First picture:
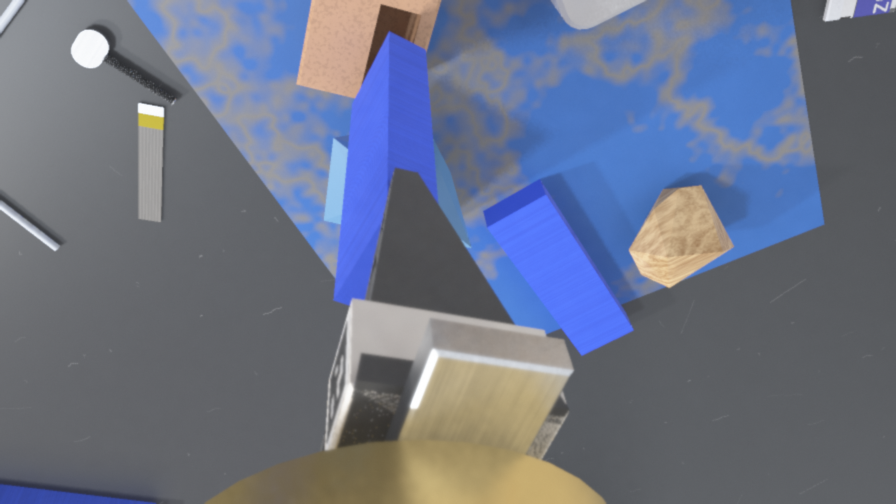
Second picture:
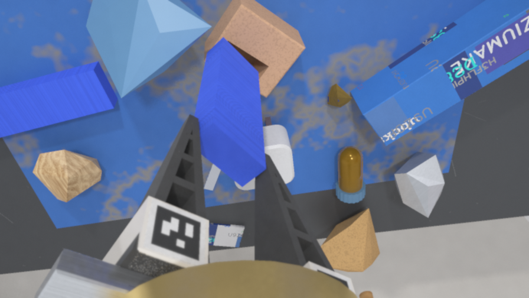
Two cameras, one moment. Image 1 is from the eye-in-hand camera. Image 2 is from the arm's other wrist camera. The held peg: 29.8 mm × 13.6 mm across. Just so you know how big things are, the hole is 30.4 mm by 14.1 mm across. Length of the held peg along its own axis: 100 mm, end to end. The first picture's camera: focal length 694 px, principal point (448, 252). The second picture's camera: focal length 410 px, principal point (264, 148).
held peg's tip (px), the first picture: (388, 77)
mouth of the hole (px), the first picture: (390, 52)
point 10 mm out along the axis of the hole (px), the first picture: (391, 62)
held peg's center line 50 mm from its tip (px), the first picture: (387, 154)
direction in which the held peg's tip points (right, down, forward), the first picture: [-0.06, -0.64, 0.76]
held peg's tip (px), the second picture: (233, 62)
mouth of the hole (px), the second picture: (242, 62)
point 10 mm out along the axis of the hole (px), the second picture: (243, 69)
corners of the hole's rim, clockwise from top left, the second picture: (227, 40), (268, 66), (256, 83), (215, 59)
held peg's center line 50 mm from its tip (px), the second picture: (231, 100)
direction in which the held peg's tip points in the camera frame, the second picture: [-0.04, -0.55, 0.83]
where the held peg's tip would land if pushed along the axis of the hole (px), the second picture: (232, 58)
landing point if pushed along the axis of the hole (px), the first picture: (387, 70)

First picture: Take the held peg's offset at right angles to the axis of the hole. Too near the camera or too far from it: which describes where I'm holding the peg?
Too far from it.

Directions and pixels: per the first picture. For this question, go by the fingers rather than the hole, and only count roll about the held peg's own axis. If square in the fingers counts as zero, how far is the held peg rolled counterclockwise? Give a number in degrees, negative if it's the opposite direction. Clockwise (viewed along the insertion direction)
-12

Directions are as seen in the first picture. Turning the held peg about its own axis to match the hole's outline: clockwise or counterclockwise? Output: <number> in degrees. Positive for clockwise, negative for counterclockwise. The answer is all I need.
-12

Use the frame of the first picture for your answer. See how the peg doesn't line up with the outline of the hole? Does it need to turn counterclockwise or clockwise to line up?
counterclockwise

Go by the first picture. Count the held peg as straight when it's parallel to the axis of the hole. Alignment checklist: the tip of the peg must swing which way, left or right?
left

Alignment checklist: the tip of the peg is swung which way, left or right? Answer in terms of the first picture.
right

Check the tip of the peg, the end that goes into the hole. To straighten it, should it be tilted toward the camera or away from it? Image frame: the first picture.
Away from it

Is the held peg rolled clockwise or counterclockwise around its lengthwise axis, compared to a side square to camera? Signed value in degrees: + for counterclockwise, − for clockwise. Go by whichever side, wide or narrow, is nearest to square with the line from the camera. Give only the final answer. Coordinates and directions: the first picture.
-25

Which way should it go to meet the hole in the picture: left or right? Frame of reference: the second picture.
Right

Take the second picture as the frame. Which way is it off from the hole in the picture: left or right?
Left
